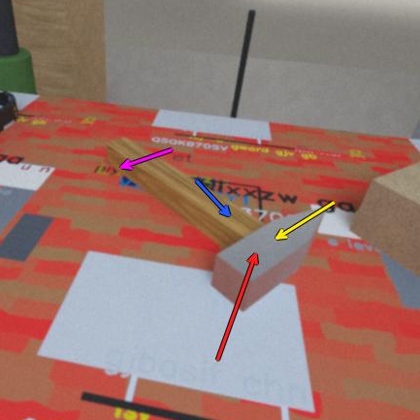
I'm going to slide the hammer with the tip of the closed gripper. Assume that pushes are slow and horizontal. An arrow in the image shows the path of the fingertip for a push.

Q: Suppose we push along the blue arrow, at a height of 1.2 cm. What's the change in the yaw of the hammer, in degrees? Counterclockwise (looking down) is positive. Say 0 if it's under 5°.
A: 14
